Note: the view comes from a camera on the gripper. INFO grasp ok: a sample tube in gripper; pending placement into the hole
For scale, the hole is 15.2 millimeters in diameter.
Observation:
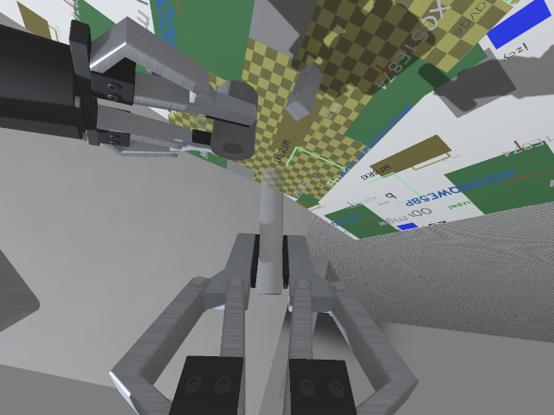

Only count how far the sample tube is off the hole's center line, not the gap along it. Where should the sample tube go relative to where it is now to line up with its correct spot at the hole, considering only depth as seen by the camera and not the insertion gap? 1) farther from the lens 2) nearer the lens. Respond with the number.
1
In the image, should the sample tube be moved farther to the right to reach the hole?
No
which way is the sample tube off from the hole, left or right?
right
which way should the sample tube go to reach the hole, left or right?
left
